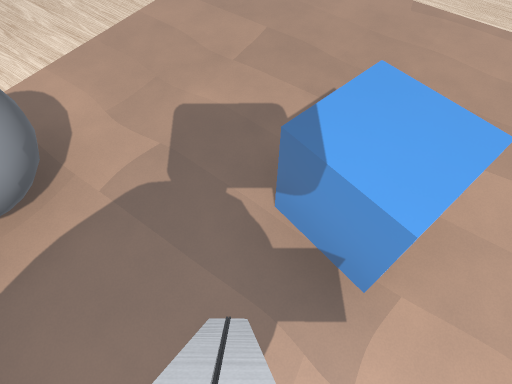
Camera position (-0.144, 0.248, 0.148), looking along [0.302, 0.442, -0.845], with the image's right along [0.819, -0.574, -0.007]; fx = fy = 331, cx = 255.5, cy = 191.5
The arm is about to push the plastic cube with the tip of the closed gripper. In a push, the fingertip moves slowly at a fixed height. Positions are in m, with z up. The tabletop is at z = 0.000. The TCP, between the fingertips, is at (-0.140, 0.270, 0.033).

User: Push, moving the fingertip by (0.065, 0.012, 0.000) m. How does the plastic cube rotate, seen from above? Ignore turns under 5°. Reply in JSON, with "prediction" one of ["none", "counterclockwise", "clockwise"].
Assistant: {"prediction": "none"}

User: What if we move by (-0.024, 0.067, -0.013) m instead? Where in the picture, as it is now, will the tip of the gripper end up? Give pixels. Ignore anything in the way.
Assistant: (100, 230)

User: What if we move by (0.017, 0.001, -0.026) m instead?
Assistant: (267, 310)

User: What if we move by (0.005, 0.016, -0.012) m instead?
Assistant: (219, 288)
